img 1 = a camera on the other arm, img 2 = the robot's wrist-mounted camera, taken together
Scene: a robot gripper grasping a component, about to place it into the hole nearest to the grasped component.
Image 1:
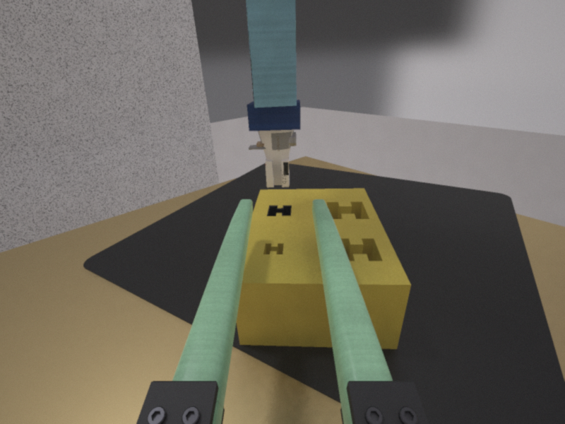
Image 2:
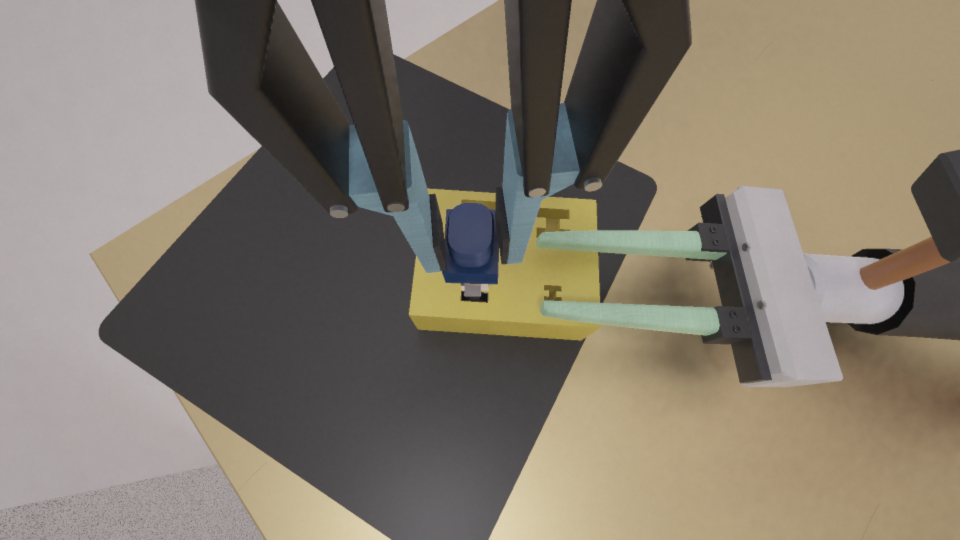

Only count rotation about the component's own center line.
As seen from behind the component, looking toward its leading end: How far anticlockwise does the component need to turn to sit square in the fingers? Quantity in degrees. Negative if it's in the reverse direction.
8
